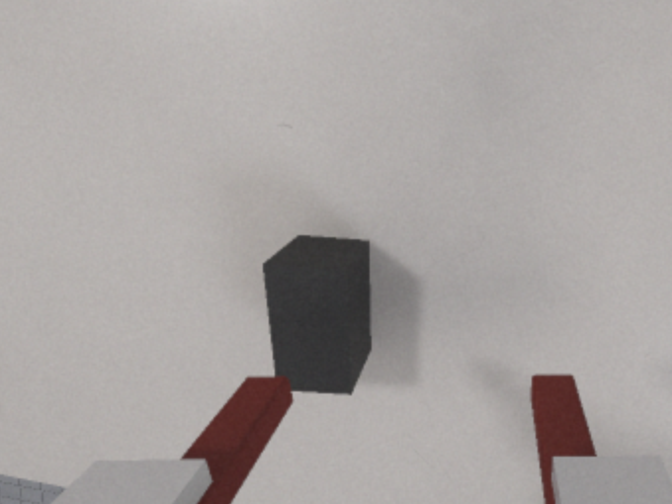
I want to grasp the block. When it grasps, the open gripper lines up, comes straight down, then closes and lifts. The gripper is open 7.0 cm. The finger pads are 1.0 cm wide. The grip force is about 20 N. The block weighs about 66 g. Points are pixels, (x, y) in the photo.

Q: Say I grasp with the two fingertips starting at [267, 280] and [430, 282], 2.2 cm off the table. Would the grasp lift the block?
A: Yes
